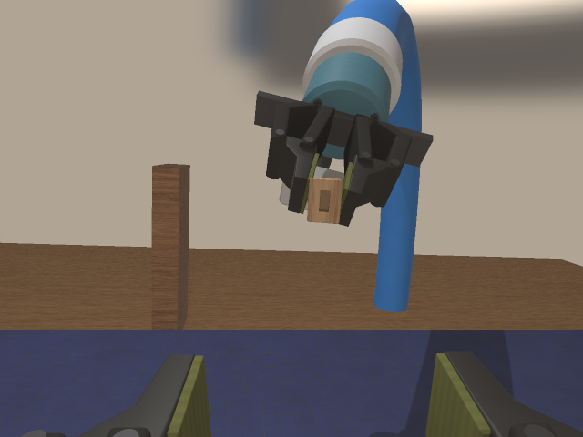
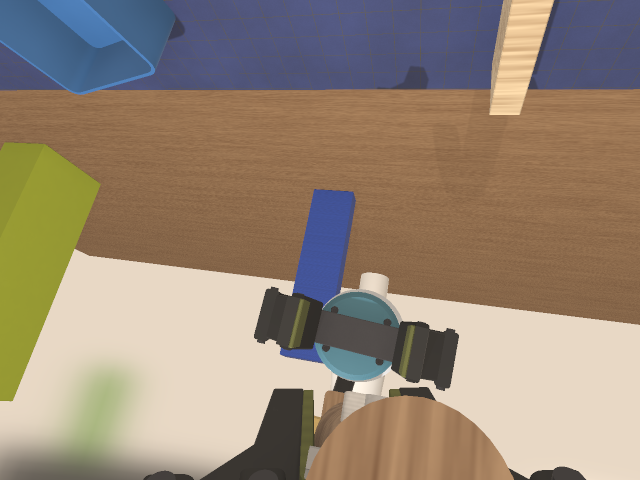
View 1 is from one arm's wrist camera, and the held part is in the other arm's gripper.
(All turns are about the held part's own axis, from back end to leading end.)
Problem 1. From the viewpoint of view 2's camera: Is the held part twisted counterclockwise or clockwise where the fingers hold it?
Clockwise
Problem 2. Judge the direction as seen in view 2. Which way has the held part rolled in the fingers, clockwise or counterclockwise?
Clockwise
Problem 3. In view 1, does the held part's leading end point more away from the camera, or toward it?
Toward
